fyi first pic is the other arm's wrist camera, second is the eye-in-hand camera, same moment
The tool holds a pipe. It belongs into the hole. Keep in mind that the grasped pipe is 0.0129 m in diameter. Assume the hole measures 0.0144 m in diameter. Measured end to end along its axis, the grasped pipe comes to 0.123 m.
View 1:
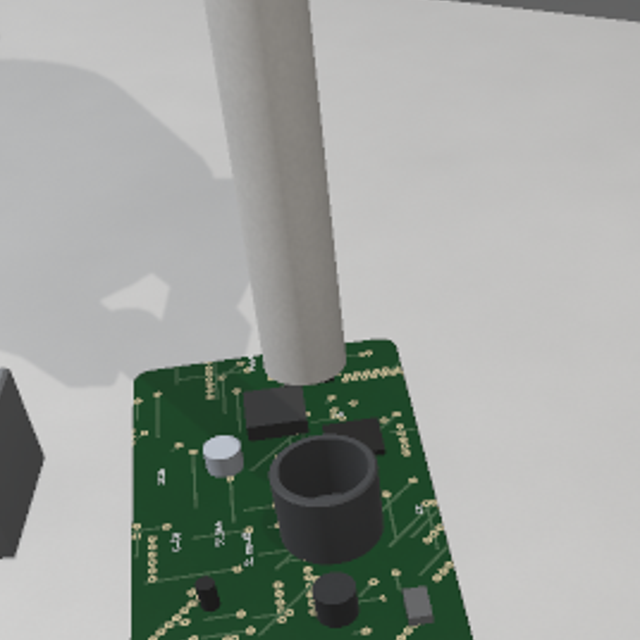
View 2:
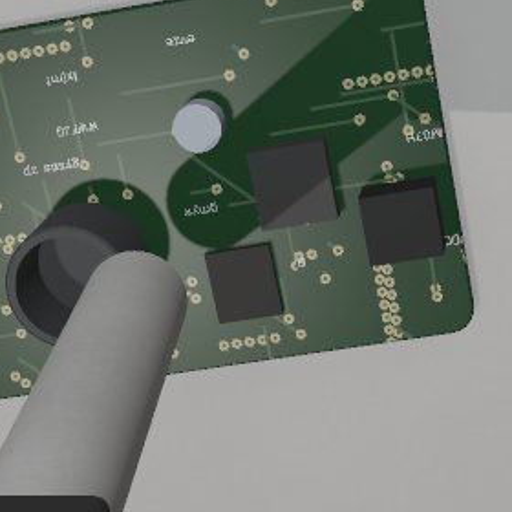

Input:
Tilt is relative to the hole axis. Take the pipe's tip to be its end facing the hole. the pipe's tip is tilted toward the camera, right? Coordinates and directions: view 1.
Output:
yes

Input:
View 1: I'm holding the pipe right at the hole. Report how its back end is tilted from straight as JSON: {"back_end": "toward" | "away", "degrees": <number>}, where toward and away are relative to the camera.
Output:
{"back_end": "away", "degrees": 5}

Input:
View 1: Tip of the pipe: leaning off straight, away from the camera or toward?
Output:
Toward

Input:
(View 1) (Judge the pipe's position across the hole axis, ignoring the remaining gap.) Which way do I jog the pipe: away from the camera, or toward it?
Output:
toward
